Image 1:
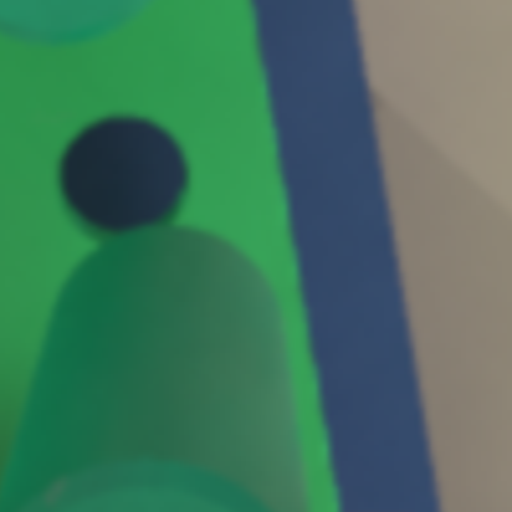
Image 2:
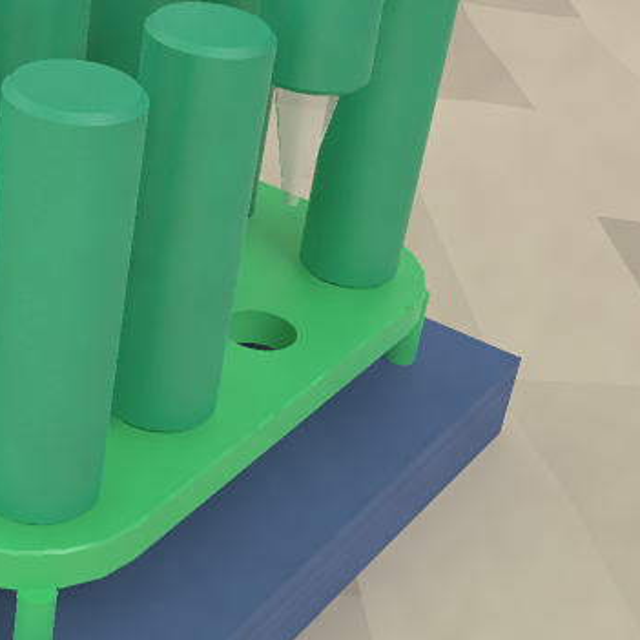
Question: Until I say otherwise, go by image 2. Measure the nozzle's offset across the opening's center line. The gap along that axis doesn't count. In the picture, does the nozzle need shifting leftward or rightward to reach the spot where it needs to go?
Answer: It needs shifting leftward.
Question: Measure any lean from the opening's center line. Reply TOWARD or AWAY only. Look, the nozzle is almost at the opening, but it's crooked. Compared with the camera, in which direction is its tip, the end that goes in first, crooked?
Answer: TOWARD
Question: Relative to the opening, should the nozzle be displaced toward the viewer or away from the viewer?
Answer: Away from the viewer
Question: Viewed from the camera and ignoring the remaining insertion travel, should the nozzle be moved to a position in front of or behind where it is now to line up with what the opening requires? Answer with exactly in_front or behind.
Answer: behind
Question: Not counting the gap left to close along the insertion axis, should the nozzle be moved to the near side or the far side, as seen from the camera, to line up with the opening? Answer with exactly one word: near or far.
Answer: far
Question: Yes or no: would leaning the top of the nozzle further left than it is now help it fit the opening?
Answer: no
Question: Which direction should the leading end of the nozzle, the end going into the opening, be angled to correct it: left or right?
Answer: left
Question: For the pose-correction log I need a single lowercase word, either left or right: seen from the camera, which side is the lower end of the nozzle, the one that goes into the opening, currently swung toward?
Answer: right
